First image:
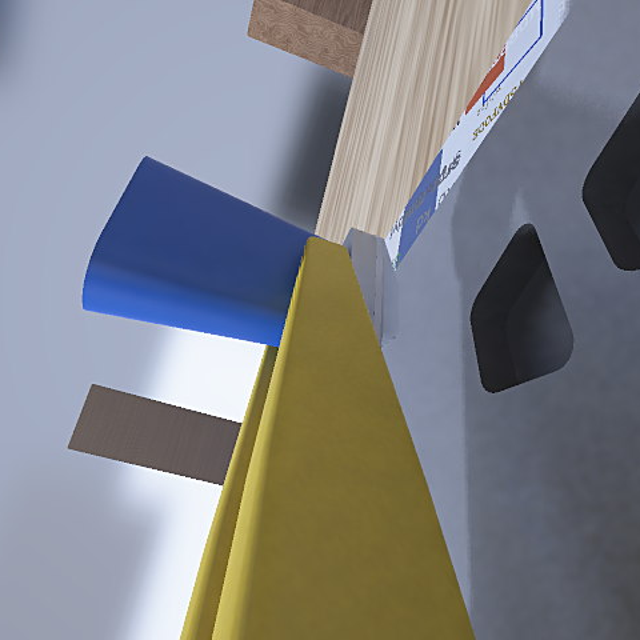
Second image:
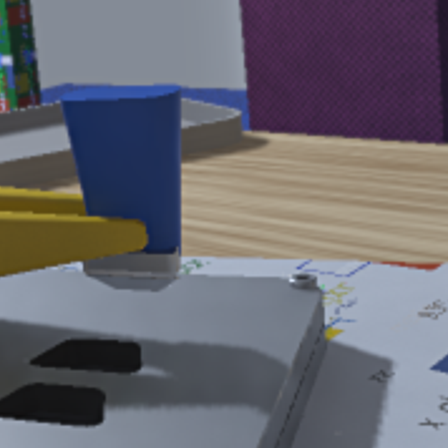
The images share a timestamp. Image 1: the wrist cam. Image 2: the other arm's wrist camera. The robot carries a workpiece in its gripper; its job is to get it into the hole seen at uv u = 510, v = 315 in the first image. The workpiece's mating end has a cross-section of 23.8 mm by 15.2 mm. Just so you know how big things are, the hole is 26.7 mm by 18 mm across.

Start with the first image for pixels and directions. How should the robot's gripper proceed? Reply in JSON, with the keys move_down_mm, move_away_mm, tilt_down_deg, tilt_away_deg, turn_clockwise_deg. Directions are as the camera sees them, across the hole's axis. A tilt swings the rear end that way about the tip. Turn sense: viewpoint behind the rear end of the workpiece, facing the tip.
{"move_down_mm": -6.4, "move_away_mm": -16.8, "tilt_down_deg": 1, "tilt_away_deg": 1, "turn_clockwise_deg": -4}
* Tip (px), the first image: (387, 317)
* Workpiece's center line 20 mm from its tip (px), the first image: (281, 282)
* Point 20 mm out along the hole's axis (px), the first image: (385, 274)
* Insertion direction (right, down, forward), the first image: [0.94, 0.30, 0.17]
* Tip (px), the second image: (141, 284)
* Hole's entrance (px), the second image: (92, 354)
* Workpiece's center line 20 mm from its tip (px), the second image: (132, 204)
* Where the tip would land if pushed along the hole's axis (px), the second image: (146, 330)
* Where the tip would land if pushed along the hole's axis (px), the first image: (446, 336)
